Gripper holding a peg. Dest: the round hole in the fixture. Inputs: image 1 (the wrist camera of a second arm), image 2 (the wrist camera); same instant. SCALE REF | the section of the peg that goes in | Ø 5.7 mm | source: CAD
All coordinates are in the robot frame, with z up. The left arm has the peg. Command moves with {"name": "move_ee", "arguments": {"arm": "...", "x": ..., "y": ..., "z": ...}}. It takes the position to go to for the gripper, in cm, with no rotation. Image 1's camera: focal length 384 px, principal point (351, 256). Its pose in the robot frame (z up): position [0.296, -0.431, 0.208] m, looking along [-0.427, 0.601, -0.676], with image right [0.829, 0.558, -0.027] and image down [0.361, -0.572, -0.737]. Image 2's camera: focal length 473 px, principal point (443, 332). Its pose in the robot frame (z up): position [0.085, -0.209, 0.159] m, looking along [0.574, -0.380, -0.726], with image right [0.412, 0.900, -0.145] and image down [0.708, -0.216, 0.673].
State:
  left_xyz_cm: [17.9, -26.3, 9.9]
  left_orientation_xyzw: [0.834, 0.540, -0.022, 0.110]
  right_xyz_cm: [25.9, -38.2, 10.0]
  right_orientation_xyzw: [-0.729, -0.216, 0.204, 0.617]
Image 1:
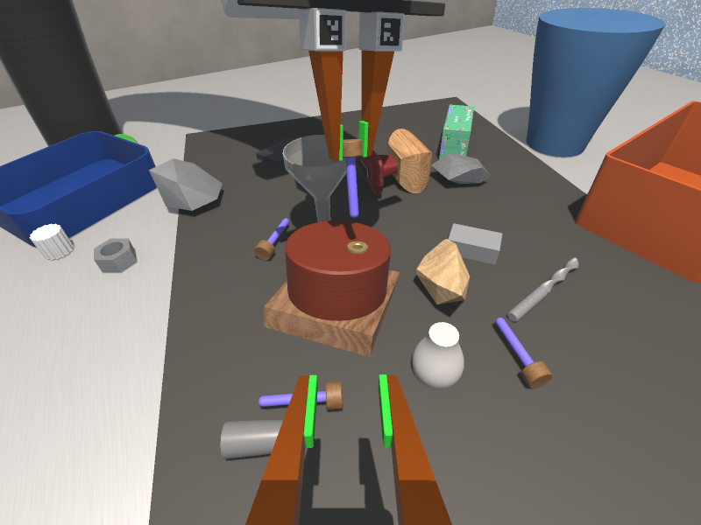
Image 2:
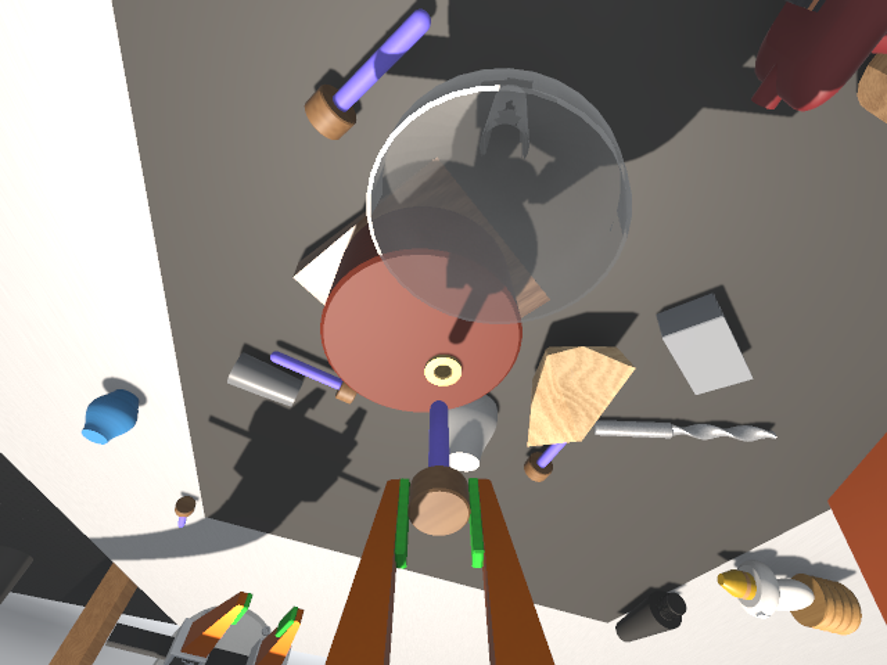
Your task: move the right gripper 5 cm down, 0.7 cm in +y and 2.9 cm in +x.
{"name": "move_ee", "arguments": {"arm": "right", "x": 28.8, "y": -37.5, "z": 5.0}}
